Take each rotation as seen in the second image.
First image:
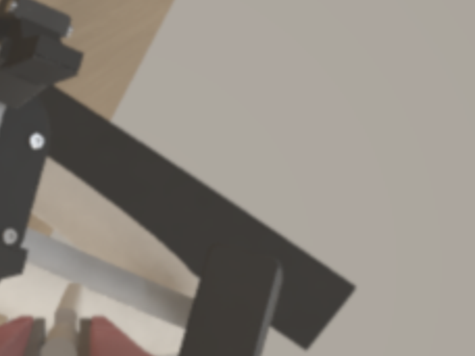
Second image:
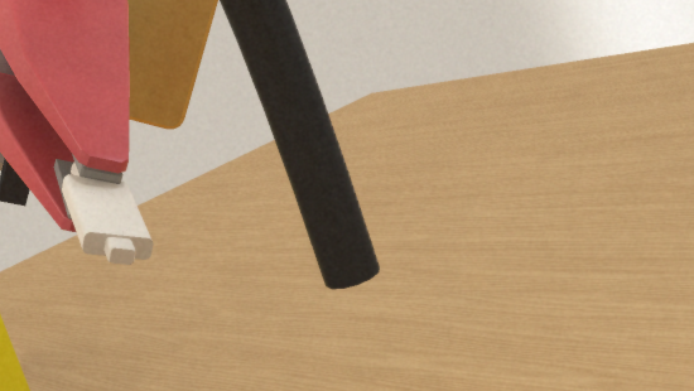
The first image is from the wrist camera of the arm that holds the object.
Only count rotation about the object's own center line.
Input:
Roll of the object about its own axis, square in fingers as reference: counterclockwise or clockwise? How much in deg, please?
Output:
5° counterclockwise
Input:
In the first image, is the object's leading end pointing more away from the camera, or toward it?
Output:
Away
